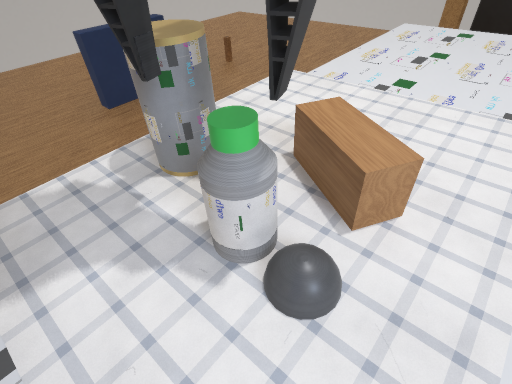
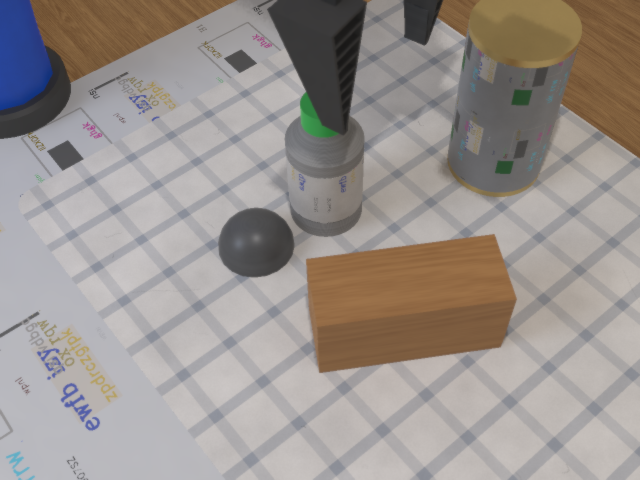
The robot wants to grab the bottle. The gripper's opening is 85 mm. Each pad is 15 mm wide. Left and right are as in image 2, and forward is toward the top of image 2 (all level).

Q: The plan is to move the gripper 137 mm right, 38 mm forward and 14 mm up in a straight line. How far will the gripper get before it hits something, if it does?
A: About 24 mm
